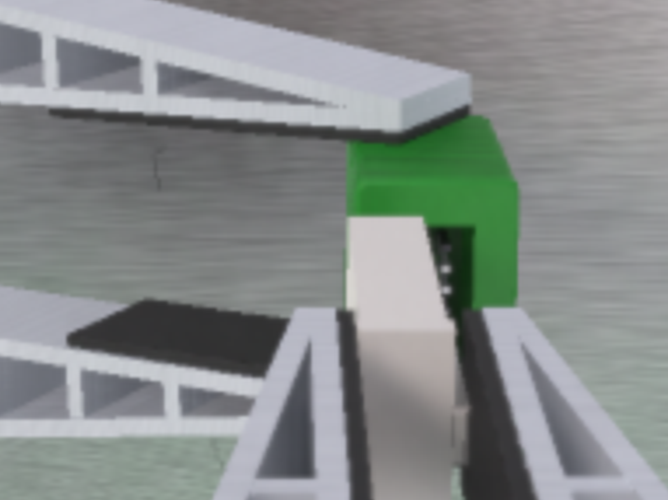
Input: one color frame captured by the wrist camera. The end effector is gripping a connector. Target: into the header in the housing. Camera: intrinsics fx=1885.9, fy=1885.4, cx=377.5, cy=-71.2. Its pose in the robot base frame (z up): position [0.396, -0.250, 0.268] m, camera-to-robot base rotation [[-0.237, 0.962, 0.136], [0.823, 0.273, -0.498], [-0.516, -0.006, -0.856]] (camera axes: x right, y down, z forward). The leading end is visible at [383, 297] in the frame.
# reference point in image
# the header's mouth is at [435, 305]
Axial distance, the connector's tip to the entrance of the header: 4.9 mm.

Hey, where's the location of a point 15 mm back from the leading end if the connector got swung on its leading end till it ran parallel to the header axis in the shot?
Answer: [393, 362]

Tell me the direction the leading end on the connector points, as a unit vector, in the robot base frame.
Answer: [0.00, -0.57, -0.82]

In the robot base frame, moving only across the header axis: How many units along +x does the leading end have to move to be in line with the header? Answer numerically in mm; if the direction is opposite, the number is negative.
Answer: 1.4

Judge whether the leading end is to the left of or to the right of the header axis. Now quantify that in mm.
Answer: Left, 4.4 mm

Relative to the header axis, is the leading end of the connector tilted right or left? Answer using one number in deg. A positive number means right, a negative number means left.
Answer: 0.0

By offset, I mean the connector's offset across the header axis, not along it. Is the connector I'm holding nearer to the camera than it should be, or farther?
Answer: It's nearer than it should be.

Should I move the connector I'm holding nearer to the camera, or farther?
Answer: I should move it farther.

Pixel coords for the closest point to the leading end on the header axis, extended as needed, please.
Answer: [440, 325]

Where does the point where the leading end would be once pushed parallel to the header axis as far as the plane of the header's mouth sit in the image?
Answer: [380, 278]

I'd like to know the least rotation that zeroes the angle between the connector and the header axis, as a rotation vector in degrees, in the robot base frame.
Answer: [0, 0, 0]

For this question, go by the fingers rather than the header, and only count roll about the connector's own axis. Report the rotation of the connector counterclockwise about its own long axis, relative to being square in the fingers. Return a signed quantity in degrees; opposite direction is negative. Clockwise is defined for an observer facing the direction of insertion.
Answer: 0.0

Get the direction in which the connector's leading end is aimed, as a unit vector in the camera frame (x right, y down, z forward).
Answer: [-0.05, -0.15, 0.99]
